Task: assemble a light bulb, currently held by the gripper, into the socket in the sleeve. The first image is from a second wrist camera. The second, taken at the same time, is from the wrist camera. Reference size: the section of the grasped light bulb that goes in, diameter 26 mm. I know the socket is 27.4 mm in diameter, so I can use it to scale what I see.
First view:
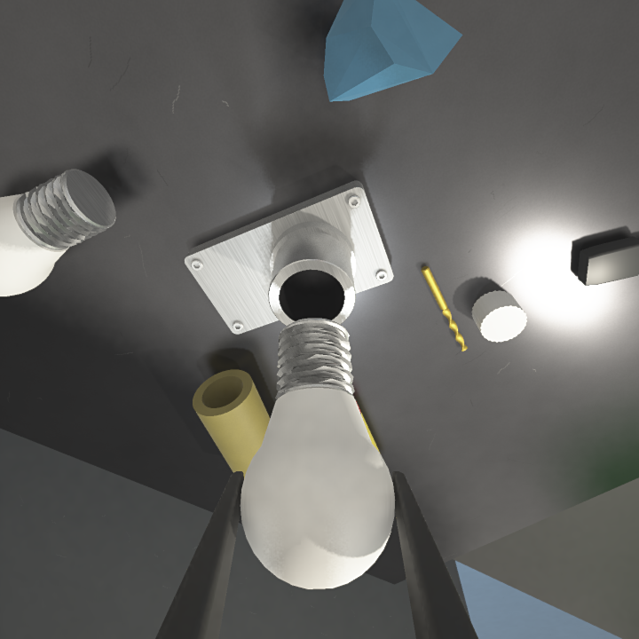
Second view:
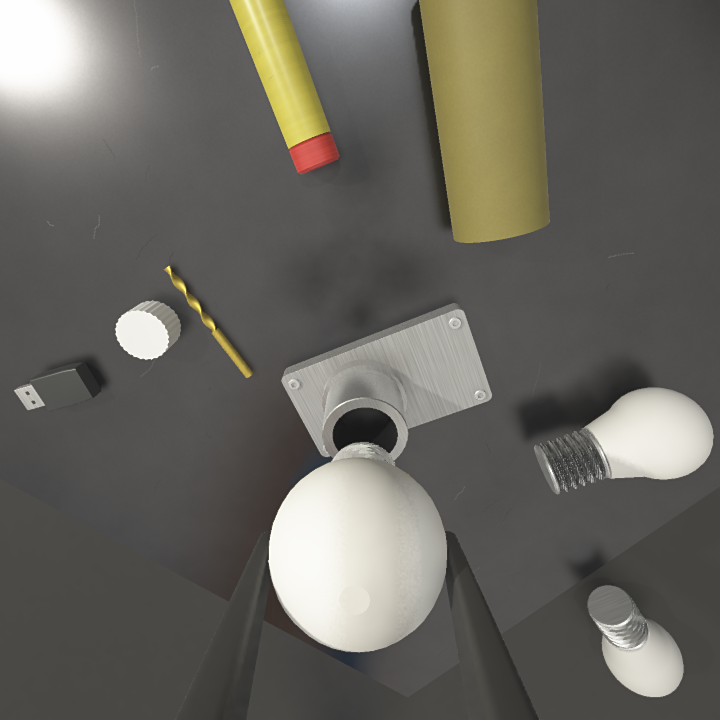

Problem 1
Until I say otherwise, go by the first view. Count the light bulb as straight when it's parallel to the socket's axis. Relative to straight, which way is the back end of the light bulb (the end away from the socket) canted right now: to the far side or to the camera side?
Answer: Far side

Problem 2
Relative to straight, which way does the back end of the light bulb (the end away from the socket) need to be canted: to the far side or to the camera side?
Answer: Camera side

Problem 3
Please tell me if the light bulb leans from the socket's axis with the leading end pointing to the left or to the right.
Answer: Left

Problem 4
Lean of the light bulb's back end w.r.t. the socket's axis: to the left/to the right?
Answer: Right
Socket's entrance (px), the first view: x=311, y=298
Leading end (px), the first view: x=313, y=336
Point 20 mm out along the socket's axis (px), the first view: x=311, y=328
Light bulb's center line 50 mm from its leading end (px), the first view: x=317, y=483
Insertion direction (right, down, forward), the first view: [0.00, -0.58, 0.81]
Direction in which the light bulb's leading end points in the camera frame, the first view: [-0.03, -0.82, 0.57]
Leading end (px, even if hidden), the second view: x=362, y=475
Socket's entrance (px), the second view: x=365, y=435
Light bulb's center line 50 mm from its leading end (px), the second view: x=358, y=540
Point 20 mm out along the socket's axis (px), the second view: x=365, y=465
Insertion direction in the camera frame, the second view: [0.00, -0.41, 0.91]
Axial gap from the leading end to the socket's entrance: 25.3 mm
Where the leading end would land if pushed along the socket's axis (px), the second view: x=362, y=436
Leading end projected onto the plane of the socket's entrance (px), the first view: x=314, y=298

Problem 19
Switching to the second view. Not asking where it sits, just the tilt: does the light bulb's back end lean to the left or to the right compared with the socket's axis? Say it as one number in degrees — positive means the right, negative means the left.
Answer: -1

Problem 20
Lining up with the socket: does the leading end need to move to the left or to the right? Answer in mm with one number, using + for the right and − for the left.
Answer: 1.1

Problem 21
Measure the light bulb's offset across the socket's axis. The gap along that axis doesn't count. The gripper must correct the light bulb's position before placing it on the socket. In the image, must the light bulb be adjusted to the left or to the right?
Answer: To the right
